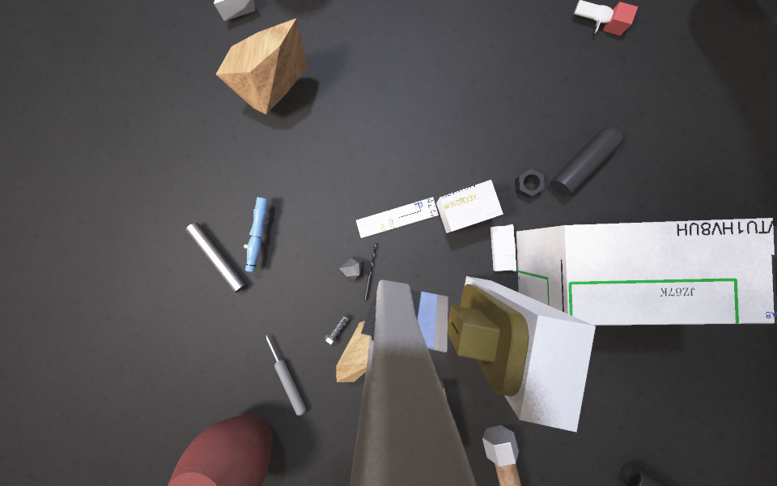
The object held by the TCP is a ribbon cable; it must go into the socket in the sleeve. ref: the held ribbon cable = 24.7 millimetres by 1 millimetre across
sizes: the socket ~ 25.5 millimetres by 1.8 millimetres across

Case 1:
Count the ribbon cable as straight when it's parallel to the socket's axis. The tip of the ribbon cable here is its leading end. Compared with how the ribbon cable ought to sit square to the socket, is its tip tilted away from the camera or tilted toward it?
Toward it
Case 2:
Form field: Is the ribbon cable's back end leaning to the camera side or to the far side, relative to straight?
The back end leans 2° to the far side.
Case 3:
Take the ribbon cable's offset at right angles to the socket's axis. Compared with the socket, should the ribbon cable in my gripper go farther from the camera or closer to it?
It should go farther from the camera.
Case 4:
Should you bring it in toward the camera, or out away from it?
Out away from it
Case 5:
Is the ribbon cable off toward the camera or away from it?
toward
